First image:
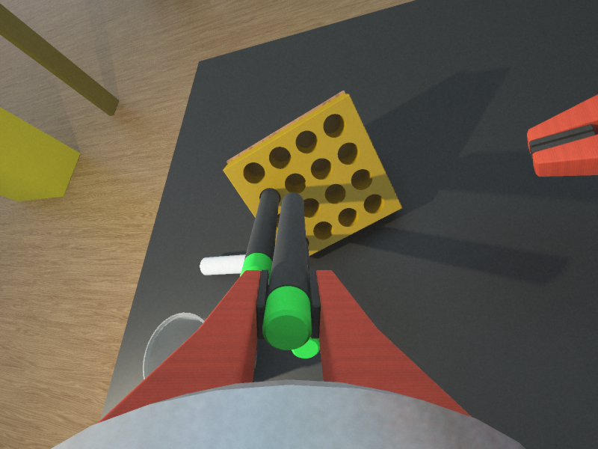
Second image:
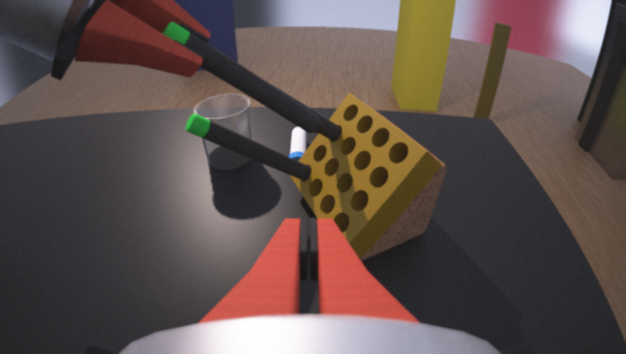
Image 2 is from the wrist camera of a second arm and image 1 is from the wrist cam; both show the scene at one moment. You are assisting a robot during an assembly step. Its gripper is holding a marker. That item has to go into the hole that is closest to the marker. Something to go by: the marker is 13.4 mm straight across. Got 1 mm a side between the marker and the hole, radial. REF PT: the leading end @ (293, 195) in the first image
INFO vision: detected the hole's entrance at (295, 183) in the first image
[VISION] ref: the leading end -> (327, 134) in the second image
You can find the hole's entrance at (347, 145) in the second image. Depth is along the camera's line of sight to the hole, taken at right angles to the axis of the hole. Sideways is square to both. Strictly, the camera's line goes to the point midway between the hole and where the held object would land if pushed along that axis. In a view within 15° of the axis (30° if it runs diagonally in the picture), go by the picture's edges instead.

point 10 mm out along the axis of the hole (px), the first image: (295, 187)
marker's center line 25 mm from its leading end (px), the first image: (292, 207)
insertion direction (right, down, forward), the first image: [-0.03, -0.39, 0.92]
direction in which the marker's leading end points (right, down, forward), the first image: [0.00, -0.36, 0.93]
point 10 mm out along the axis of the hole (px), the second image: (339, 141)
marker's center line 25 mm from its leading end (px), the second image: (304, 119)
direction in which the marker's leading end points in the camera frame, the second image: [0.66, 0.35, 0.67]
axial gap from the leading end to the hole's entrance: 0.0209 m
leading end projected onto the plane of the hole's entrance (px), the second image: (345, 145)
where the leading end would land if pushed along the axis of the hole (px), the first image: (292, 186)

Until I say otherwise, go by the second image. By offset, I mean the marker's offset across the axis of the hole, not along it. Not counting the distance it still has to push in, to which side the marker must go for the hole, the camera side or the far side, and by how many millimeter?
To the camera side, 2.8 mm.

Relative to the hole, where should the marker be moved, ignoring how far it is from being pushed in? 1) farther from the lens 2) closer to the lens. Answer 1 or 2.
2

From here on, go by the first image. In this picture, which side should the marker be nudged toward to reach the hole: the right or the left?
It should be nudged toward the right.

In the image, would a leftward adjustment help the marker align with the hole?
No

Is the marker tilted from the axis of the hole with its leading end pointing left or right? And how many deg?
1° right

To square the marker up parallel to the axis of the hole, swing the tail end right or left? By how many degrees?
1° right
